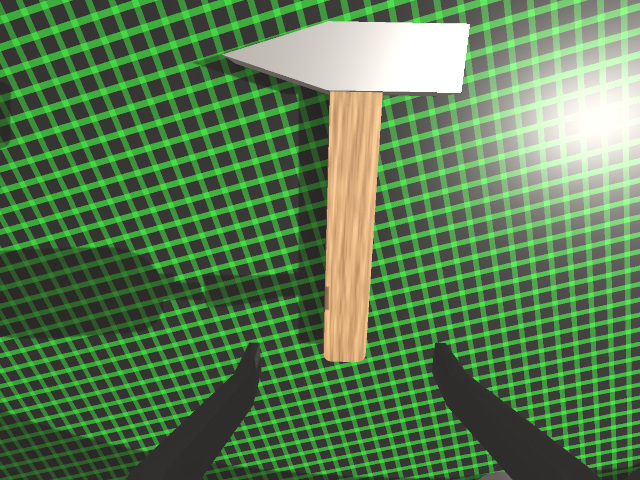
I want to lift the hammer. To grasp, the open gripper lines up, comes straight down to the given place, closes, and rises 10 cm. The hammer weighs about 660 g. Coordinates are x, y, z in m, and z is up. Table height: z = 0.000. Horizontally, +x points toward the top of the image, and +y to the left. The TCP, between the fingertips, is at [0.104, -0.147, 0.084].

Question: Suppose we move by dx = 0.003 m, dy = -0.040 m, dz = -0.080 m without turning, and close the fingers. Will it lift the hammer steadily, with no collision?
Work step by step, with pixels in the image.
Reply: Open fingertips: [342, 276] and [460, 276]
Their height above the table: 0.004 m
Way in: a finger hits the hammer at [344, 276].
Answer: No.
